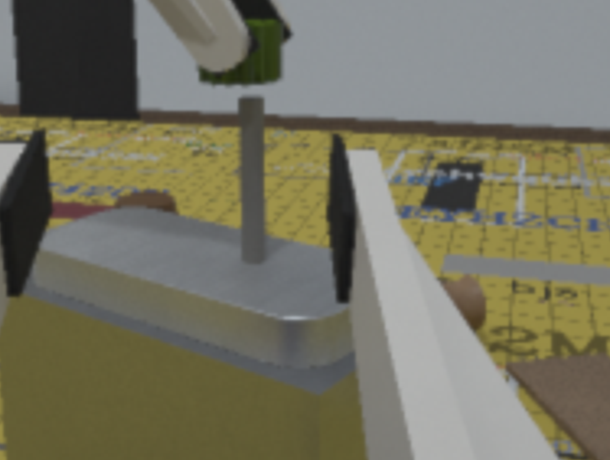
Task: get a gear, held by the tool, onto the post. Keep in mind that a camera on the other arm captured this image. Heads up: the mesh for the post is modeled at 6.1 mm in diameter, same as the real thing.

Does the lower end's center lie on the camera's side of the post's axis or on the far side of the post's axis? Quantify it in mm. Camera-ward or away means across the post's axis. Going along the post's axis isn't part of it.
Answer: Hard to tell from this view: probably between 2.0 mm to the camera's side and 17.0 mm to the far side. I'd look again from closer, or from another side.
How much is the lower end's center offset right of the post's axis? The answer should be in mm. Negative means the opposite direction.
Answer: -2.5
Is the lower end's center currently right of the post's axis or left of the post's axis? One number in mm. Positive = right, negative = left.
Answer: -2.5
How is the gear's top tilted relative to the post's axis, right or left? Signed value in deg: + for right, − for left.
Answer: -1
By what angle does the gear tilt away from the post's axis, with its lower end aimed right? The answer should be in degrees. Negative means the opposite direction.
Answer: 1
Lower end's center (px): (240, 79)
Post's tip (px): (251, 98)
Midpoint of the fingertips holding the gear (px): (256, 56)
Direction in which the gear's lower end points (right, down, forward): [0.03, 0.97, 0.22]
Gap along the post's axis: 3.1 mm
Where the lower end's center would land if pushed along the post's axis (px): (241, 91)
